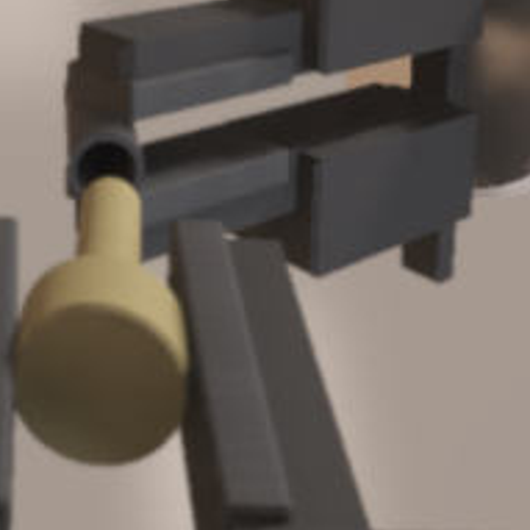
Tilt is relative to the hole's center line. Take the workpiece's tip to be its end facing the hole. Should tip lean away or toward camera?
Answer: away
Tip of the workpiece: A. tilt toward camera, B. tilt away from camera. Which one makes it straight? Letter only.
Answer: B
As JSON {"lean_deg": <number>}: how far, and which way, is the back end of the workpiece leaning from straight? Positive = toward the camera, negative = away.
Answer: {"lean_deg": -2}
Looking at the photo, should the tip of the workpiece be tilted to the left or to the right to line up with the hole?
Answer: To the left.
